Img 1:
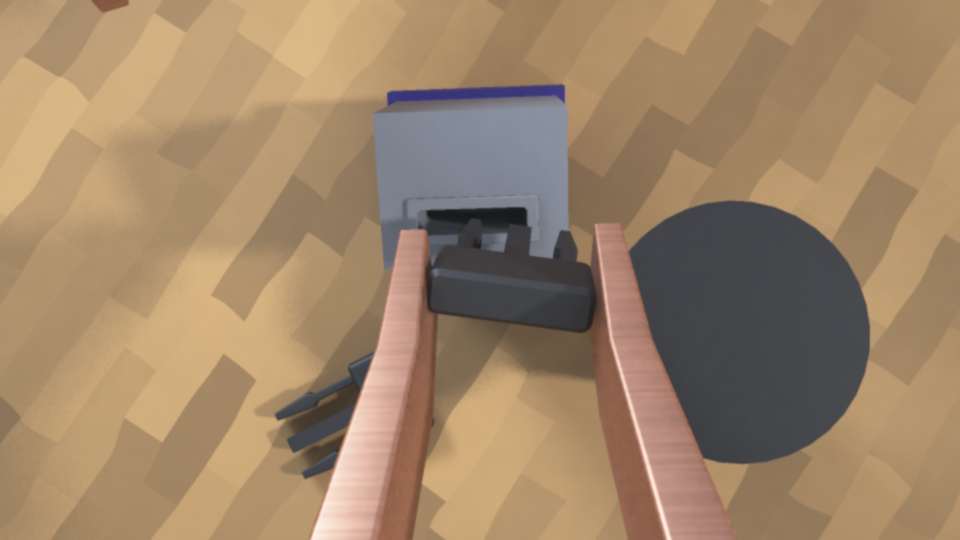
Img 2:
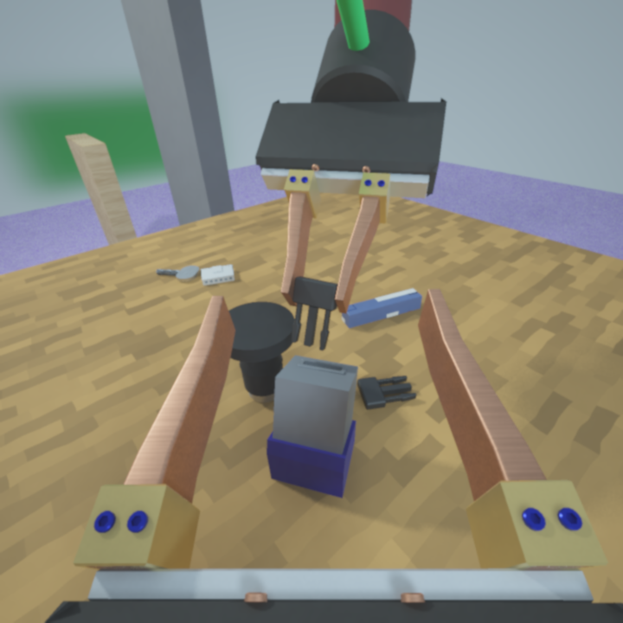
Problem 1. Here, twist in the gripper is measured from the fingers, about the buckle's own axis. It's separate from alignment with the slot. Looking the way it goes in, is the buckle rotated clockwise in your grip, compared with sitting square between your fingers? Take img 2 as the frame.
Yes

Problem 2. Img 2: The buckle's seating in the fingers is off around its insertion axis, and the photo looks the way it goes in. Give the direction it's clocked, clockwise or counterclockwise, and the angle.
clockwise, 9°

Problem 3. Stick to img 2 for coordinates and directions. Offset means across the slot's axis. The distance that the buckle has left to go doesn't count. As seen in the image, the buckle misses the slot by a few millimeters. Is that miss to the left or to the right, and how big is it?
To the left, 9.8 mm

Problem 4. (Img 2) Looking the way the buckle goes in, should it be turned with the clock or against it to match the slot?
Against it

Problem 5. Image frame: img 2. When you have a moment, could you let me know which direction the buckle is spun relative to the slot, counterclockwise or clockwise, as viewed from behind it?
Clockwise

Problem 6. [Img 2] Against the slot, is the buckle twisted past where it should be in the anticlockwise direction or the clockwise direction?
clockwise

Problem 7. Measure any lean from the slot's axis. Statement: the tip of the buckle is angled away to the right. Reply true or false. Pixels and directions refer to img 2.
false

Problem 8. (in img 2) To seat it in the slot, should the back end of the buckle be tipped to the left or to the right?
left

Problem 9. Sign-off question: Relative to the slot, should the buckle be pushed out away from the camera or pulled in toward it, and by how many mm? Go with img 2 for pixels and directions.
In toward the camera, 3.4 mm
